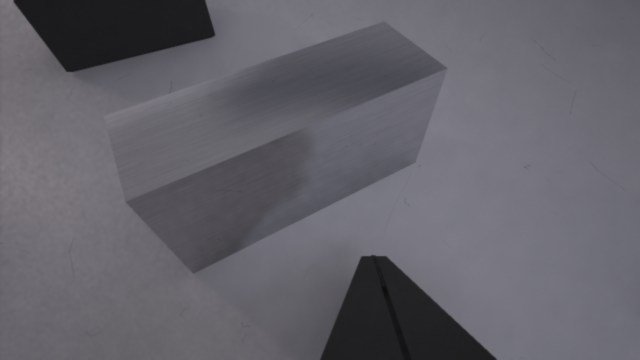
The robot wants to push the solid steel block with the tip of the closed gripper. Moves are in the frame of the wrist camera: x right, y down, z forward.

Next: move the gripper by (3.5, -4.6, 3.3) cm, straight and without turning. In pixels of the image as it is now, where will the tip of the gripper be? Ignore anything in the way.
(429, 155)

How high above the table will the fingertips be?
2.1 cm

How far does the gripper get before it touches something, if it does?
All the way

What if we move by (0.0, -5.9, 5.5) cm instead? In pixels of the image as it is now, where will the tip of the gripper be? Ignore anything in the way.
(357, 137)

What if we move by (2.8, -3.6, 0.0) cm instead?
(439, 175)

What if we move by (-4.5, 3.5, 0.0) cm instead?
(265, 343)

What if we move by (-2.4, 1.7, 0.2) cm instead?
(316, 299)

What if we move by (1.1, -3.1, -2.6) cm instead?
(417, 187)

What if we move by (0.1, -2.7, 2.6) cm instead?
(367, 193)

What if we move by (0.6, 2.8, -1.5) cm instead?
(396, 344)
